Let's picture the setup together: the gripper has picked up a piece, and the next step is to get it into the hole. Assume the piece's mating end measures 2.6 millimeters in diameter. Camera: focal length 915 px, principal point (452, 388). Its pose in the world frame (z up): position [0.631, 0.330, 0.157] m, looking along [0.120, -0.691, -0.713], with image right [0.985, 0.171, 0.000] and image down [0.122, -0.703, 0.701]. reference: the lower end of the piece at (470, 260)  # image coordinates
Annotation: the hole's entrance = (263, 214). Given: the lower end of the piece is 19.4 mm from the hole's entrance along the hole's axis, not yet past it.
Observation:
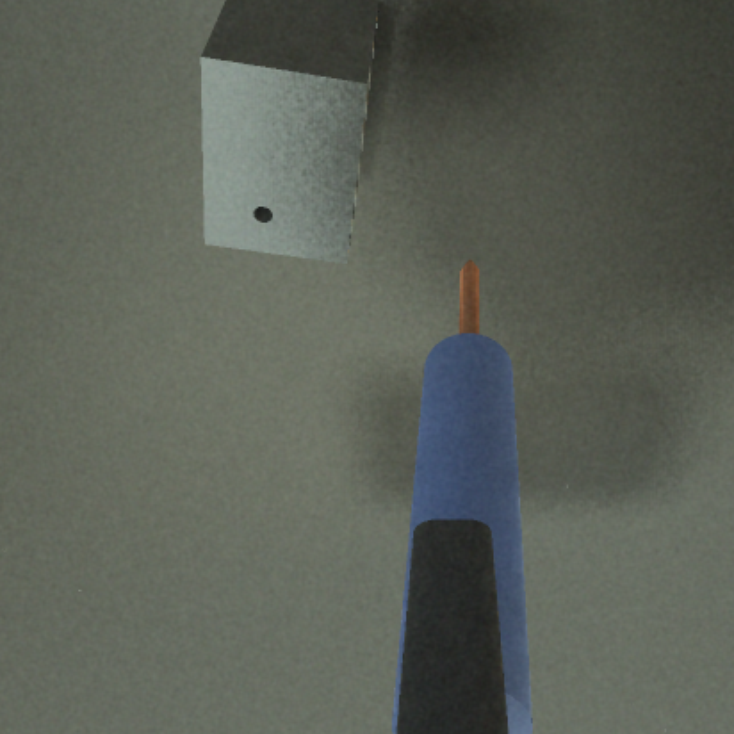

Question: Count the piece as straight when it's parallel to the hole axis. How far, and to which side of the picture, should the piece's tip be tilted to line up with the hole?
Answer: 3° to the left

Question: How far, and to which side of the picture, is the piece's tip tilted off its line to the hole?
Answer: 3° to the right

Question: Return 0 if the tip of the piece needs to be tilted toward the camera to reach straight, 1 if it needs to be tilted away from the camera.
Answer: 0

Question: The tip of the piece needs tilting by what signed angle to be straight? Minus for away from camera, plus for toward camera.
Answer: +10°

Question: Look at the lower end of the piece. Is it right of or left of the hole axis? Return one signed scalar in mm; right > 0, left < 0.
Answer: 32

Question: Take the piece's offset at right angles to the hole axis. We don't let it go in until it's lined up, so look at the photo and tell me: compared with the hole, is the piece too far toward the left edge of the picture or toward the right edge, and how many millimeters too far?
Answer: Toward the right edge, 32 mm

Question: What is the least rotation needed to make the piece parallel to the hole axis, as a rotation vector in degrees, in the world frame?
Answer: [10, 3, 0]

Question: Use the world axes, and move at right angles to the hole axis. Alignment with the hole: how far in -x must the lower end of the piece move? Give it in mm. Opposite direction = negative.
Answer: 32

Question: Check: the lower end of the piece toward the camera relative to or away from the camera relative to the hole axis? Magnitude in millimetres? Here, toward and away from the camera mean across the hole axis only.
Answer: Toward, 11 mm

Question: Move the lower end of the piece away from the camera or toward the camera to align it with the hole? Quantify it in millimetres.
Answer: Away, 11 mm

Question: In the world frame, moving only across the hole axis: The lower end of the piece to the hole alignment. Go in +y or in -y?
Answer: -y

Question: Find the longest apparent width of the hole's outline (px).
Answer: 20 px

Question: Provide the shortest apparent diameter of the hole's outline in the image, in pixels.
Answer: 15 px

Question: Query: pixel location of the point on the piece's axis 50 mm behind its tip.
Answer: (466, 481)

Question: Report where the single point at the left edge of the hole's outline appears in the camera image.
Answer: (253, 213)

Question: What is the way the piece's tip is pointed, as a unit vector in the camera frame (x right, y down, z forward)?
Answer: [0.02, -0.56, 0.83]

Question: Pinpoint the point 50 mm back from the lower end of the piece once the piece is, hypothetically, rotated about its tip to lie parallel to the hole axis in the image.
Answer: (476, 544)

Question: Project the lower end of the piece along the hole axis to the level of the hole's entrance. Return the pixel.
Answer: (468, 187)
